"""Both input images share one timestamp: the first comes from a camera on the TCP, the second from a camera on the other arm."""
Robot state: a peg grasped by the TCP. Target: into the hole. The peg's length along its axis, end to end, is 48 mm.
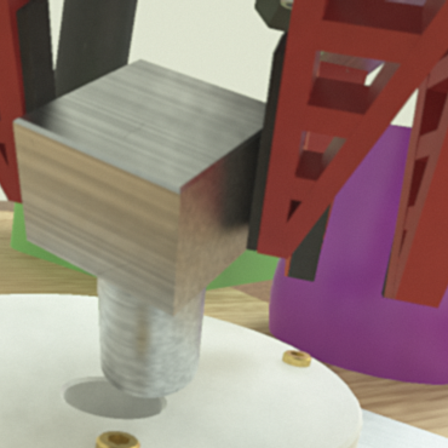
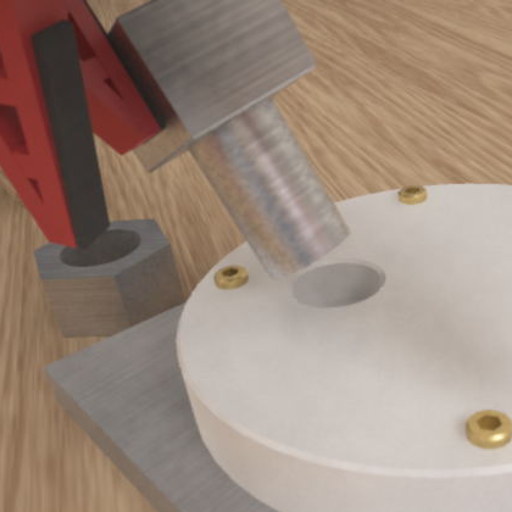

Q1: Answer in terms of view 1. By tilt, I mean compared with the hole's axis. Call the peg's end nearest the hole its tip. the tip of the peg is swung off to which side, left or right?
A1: right
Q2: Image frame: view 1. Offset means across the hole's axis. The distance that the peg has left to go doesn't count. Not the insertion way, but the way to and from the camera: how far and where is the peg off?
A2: 2.3 mm too close to the camera
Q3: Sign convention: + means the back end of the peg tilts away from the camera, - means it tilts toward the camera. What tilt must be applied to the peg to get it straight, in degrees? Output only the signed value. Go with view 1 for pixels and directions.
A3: +27.7
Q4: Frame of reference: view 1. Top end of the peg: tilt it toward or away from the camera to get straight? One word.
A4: away
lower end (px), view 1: [149, 360]
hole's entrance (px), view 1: [114, 396]
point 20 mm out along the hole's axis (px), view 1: [129, 291]
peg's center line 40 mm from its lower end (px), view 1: [155, 164]
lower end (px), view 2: [310, 255]
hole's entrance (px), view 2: [336, 281]
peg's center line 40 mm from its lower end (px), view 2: [189, 58]
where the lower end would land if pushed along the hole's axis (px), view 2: [317, 294]
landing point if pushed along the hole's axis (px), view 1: [142, 405]
